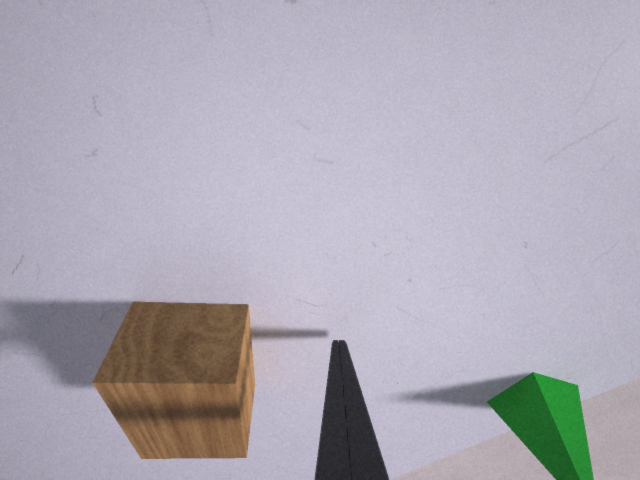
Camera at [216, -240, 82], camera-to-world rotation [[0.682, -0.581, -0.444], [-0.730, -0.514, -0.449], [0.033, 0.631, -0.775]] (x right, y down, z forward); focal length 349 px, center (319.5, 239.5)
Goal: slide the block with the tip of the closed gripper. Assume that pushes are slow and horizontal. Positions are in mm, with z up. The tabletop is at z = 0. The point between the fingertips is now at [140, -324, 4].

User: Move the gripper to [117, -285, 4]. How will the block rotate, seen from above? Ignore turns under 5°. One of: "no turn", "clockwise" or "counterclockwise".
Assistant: counterclockwise
